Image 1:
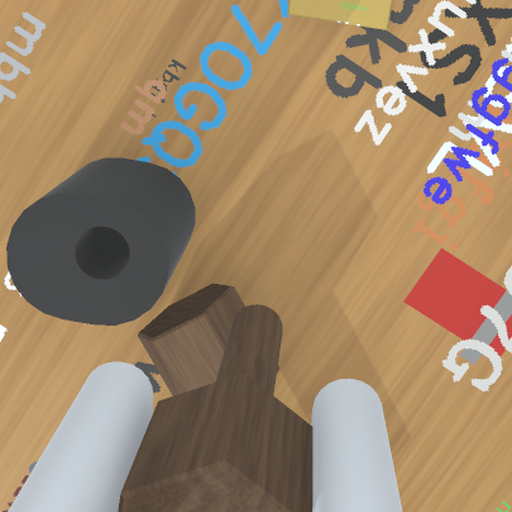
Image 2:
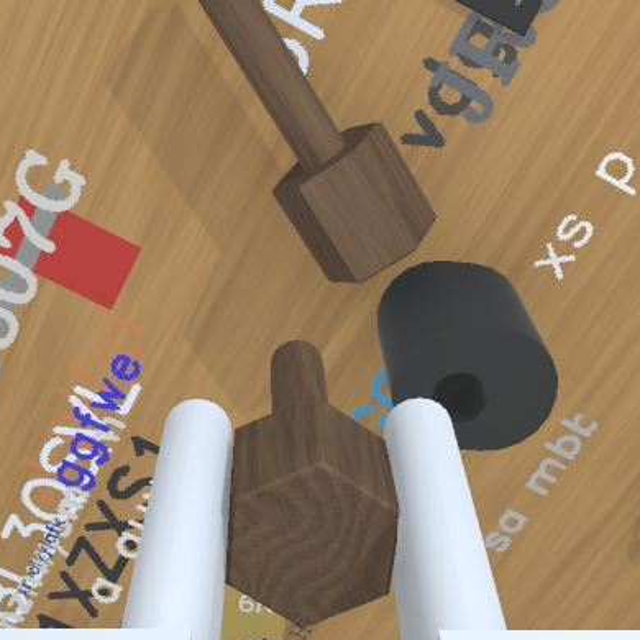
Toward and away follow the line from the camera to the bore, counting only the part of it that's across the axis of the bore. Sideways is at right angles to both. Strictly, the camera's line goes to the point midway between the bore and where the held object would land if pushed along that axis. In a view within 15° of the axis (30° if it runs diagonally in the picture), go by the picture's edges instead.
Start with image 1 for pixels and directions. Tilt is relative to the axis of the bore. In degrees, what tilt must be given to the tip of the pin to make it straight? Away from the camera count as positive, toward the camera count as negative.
+2.2°
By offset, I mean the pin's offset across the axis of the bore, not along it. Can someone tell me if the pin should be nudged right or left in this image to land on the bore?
It should be nudged left.
